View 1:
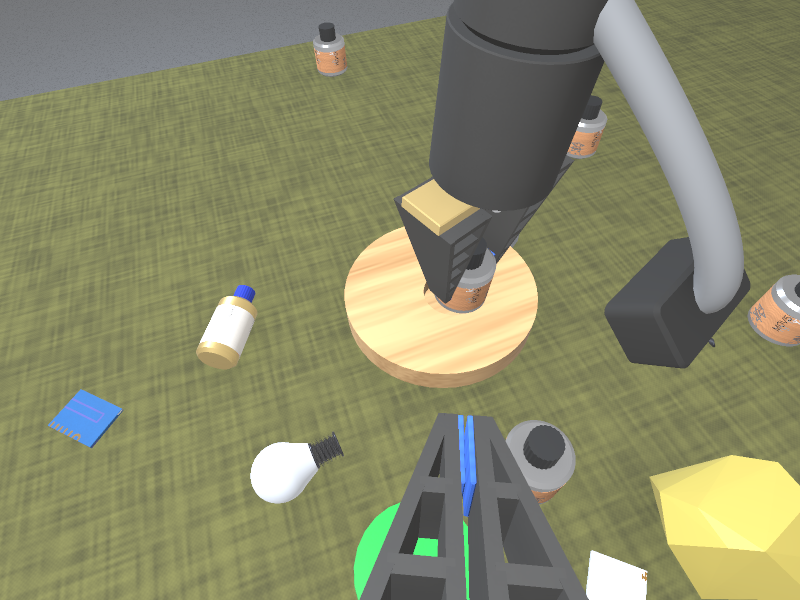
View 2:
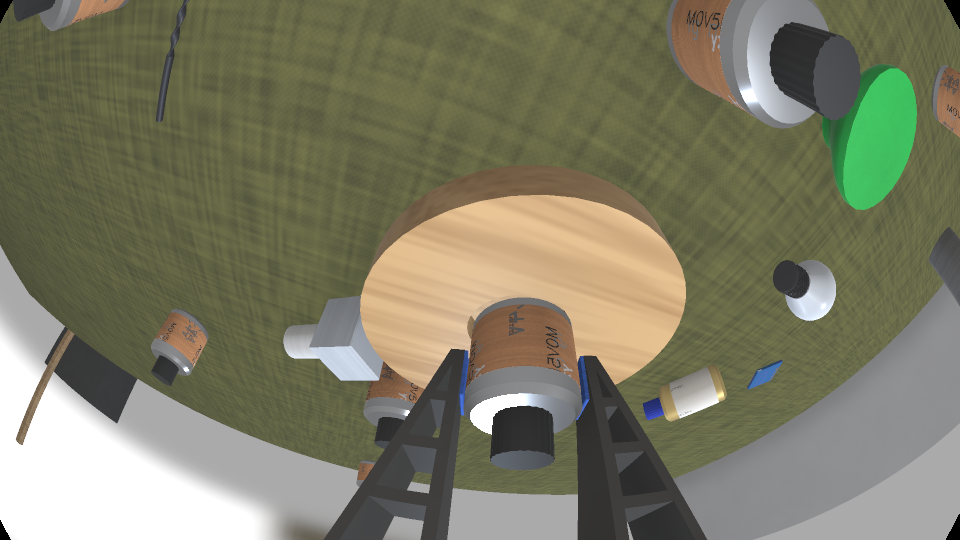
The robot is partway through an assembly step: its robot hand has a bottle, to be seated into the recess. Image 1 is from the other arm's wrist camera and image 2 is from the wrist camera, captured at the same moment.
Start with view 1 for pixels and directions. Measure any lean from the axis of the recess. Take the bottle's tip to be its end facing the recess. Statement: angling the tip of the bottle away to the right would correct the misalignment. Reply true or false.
true

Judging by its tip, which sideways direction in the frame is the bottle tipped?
Left

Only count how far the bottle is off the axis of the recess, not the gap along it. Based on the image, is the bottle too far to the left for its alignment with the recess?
No

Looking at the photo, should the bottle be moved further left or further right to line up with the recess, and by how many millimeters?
Further left, 4.5 mm

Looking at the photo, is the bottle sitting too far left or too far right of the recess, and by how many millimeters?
Too far right, 4.5 mm

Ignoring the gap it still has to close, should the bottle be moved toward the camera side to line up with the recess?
No

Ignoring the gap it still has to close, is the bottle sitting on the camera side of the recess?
Yes
